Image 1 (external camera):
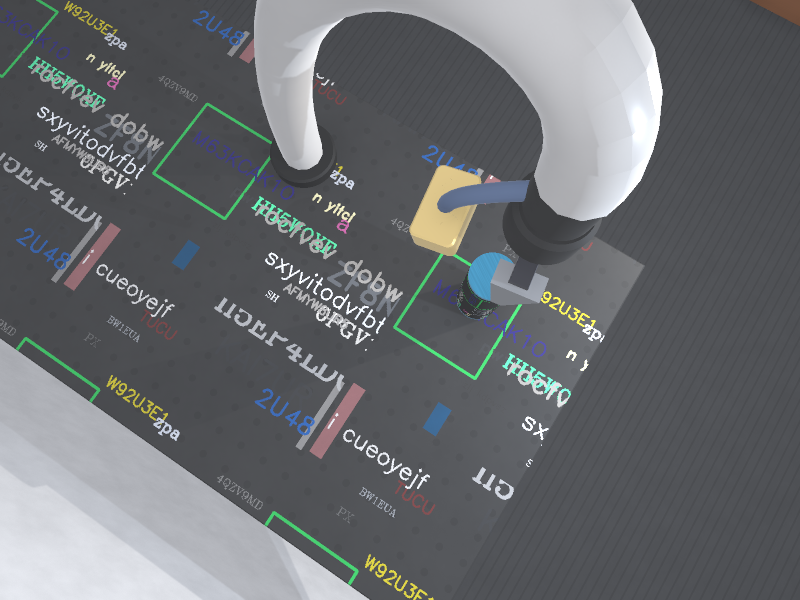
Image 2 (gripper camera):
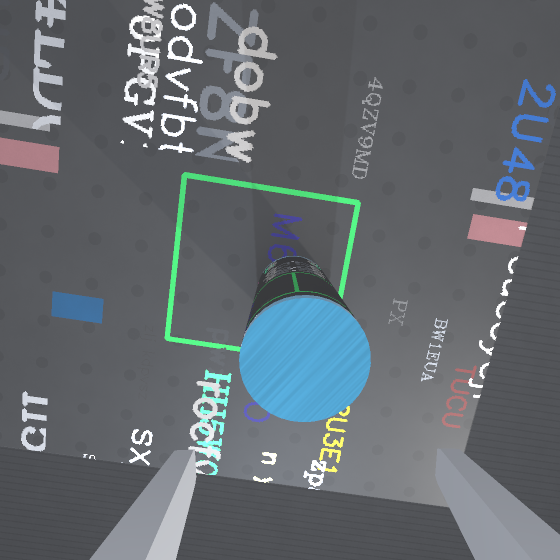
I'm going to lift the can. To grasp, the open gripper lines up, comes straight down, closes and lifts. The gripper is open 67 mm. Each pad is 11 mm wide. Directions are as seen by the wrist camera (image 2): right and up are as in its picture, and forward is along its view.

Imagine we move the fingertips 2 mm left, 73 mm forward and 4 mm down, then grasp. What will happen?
It slips out as the fingers close.
